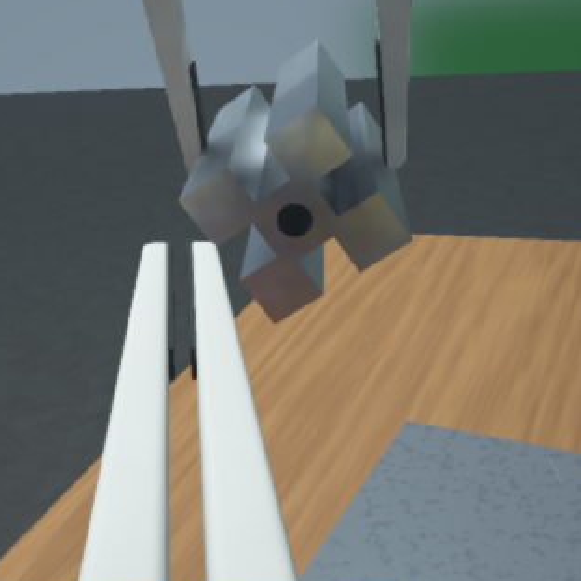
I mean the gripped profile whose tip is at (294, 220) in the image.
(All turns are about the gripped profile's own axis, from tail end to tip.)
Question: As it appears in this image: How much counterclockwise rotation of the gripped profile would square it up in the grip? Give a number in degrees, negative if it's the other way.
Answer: -29

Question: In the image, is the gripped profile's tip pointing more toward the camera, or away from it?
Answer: toward

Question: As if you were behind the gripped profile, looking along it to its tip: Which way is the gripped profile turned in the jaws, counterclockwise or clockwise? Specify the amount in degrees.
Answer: clockwise, 29°
